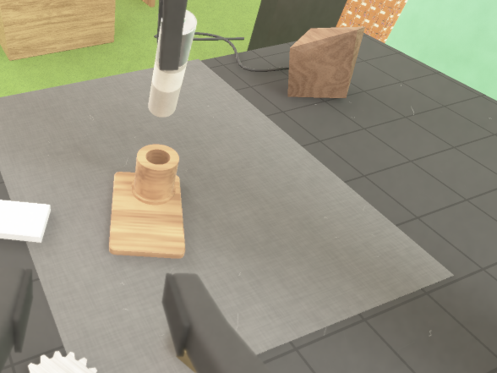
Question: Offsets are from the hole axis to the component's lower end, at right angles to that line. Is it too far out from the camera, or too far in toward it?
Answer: Too far in toward the camera, 8.8 mm.
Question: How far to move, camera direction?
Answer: 8.8 mm away from the camera.
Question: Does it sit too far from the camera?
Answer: No.
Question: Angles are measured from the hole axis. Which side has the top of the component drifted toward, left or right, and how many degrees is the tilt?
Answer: Right, 2.5°
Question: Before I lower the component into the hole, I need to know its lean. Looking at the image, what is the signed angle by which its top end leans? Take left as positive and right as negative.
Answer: -2.5°
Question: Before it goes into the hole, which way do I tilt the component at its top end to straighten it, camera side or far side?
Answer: Far side
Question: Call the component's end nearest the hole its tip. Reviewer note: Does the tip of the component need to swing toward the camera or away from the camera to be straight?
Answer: The tip needs to swing 19.3° toward the camera.
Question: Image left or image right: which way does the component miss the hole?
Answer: Image left
